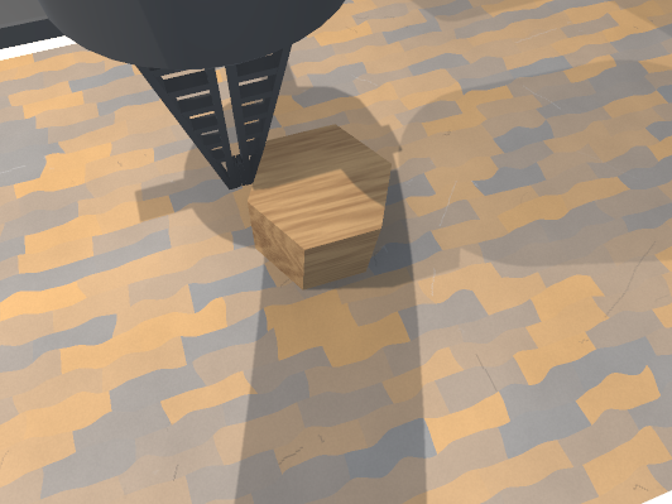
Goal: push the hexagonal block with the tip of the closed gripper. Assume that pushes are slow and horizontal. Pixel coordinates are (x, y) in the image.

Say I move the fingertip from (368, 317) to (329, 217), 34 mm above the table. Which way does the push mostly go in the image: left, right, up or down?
up

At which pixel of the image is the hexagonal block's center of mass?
(318, 209)

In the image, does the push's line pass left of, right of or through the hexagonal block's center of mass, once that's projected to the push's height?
Through it

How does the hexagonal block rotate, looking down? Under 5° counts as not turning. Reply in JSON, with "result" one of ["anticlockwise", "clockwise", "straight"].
{"result": "straight"}
